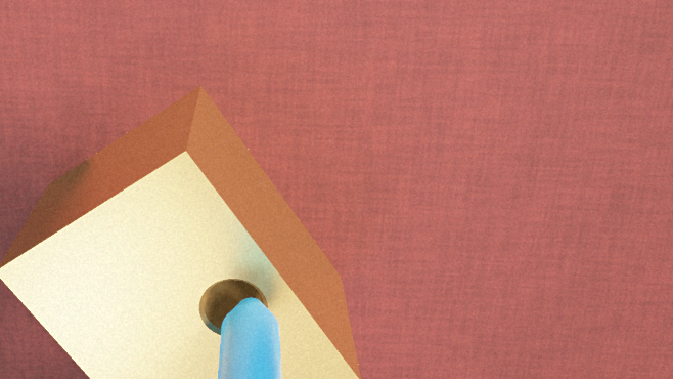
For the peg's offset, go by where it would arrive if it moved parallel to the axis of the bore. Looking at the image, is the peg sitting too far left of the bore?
No
